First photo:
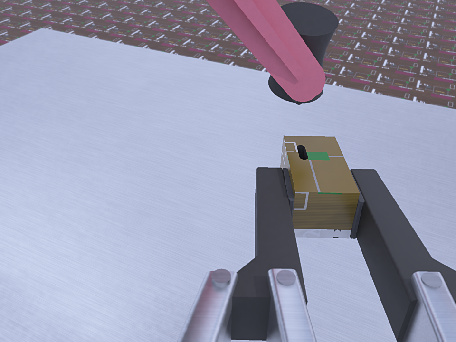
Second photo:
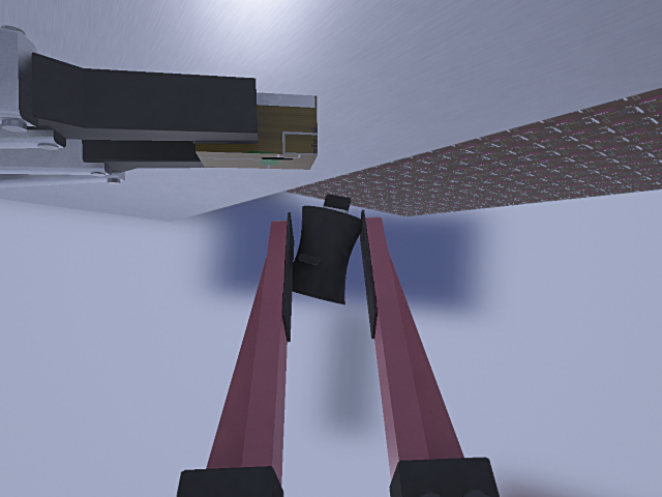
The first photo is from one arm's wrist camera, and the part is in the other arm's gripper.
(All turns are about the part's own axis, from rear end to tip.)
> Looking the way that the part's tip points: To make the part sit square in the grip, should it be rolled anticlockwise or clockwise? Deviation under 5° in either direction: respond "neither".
Clockwise
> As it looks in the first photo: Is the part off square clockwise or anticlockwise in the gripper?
Anticlockwise
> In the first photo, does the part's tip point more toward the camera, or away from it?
Away
